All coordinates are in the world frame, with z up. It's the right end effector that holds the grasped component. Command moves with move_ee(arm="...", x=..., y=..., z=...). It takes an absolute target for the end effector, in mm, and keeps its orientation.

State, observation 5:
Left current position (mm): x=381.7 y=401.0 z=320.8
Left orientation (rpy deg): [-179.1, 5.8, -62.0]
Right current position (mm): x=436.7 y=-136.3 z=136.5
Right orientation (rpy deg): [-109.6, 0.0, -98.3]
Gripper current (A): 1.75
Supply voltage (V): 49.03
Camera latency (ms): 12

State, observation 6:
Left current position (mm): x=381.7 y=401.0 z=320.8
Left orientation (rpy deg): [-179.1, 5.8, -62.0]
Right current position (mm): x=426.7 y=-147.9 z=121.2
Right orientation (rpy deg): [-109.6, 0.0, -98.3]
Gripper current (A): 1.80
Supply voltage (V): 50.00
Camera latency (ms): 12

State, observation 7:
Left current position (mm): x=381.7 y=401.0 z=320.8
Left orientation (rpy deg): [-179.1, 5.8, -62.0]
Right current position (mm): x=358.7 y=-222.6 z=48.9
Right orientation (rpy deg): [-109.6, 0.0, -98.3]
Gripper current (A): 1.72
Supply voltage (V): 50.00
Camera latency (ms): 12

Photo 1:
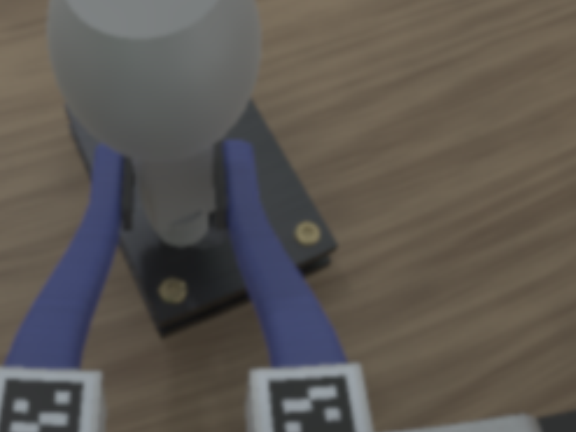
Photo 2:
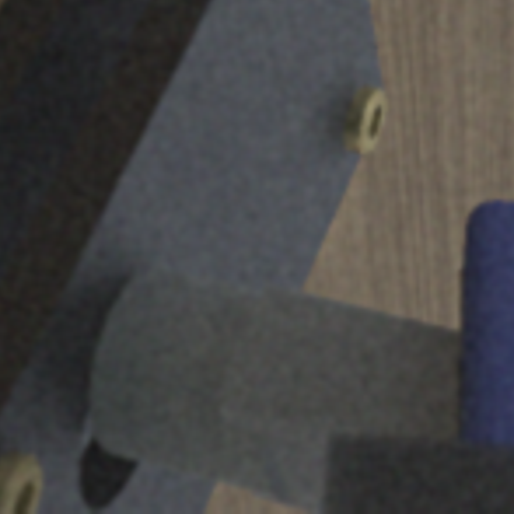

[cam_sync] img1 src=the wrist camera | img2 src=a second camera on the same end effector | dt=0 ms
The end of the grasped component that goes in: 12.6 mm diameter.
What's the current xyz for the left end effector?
x=381.7 y=401.0 z=320.8
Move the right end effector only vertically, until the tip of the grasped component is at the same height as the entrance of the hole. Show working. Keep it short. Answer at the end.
Now at x=358.7 y=-222.6 z=48.9
Move by x=0.0 y=0.0 z=-0.5
x: 358.7 + 0.0 = 358.7
y: -222.6 + 0.0 = -222.6
z: 48.9 - 0.5 = 48.4
=> move_ee(arm="right", x=358.7, y=-222.6, z=48.4)
